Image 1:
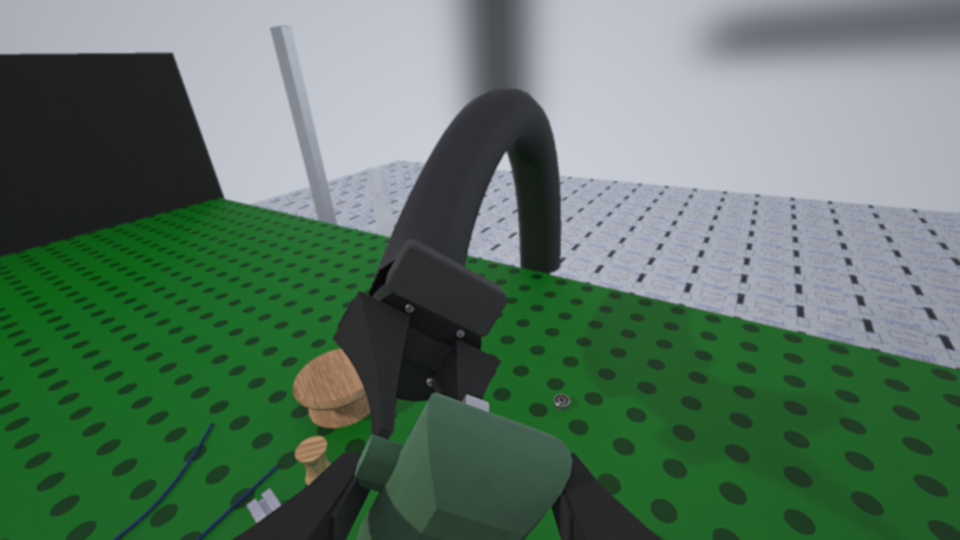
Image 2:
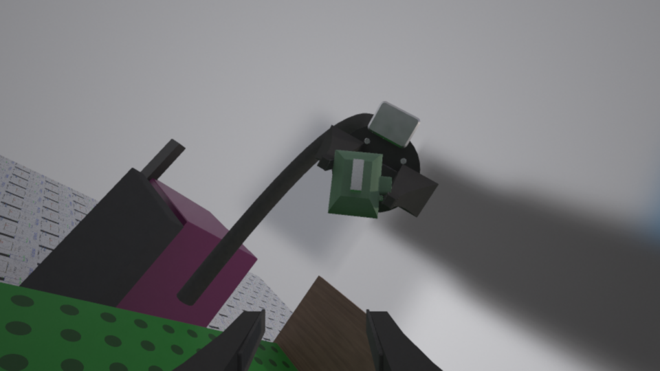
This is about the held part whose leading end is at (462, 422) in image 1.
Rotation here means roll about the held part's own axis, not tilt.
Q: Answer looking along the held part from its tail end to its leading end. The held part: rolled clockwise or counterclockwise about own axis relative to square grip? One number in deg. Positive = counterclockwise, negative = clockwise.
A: -25
